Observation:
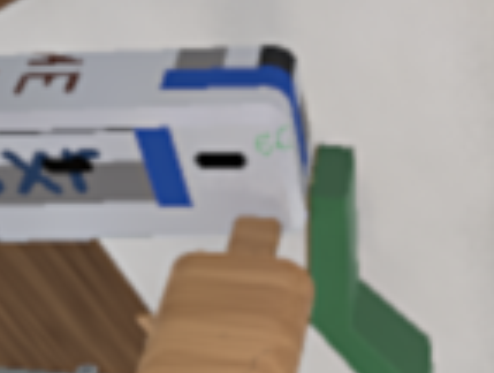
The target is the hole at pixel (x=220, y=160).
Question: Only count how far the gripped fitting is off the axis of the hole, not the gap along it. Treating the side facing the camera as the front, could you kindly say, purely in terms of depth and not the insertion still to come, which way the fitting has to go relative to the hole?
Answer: Toward the front
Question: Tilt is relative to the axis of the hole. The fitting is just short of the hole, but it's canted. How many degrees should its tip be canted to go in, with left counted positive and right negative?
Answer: +2.7°
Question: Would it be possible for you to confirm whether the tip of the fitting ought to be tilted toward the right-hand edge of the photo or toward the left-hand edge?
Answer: It ought to be tilted toward the left-hand edge.
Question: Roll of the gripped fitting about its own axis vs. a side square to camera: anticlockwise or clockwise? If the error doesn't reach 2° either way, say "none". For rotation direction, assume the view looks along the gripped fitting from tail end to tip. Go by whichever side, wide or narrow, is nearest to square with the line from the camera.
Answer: Anticlockwise
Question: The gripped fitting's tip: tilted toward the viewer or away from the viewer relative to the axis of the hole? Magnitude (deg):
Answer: 1.2° toward
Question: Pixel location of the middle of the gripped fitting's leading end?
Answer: (258, 223)
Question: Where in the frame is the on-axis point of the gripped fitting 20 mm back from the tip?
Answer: (237, 303)
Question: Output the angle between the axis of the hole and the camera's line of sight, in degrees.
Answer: 38.1
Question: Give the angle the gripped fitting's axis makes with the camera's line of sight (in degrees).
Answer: 41.9
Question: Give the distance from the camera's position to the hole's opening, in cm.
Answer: 18.7 cm
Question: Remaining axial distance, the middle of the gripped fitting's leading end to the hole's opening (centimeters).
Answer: 0.1 cm
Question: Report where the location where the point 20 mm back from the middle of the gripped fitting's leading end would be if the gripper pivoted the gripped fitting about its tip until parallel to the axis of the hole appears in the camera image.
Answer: (243, 302)
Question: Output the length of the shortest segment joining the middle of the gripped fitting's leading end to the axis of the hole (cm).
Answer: 1.3
